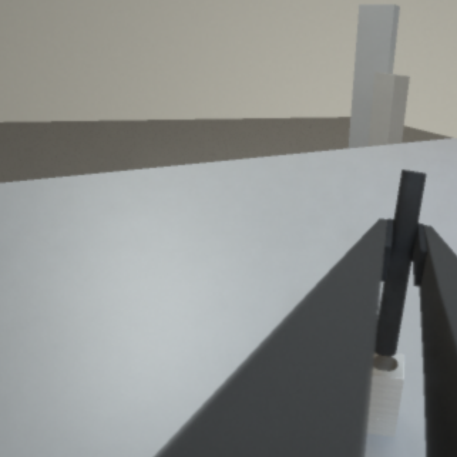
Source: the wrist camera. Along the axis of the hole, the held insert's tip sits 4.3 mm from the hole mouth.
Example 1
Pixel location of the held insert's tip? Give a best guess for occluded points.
(384, 351)
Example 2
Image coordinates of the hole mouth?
(384, 363)
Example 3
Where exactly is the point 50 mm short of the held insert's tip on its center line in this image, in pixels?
(404, 230)
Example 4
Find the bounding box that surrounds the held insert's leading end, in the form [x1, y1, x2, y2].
[372, 347, 396, 356]
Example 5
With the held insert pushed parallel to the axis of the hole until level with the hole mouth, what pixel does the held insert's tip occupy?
(383, 360)
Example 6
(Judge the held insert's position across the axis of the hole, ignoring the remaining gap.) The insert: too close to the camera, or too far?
Too far
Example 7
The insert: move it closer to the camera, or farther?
Closer
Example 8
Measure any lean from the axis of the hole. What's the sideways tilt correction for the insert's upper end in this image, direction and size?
Left, 2°
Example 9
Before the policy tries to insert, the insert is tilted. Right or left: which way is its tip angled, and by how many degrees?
Left, 2 degrees
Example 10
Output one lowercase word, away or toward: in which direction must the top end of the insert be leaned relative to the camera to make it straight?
toward
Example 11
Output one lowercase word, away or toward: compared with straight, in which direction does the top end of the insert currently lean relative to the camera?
away
